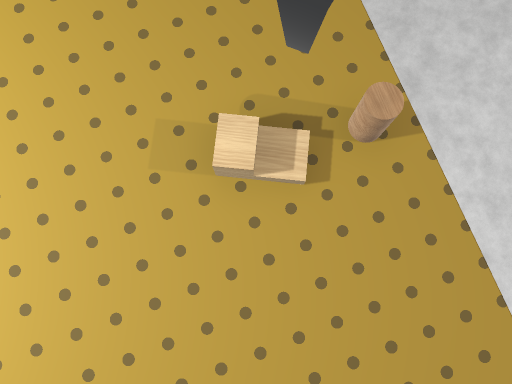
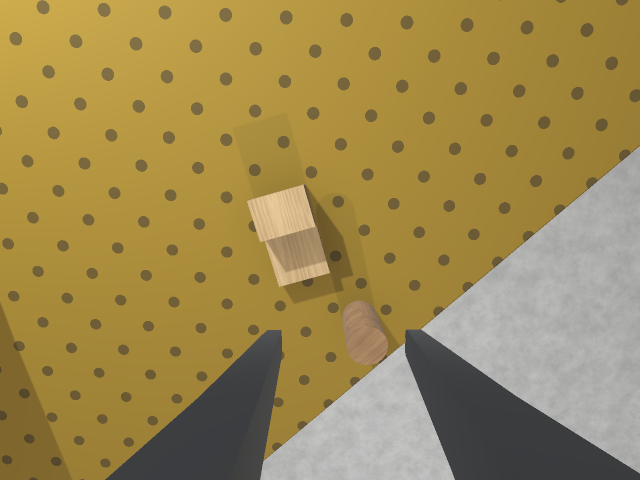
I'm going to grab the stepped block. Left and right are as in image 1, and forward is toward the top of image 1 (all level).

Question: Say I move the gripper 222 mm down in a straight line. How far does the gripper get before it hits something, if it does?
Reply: About 194 mm
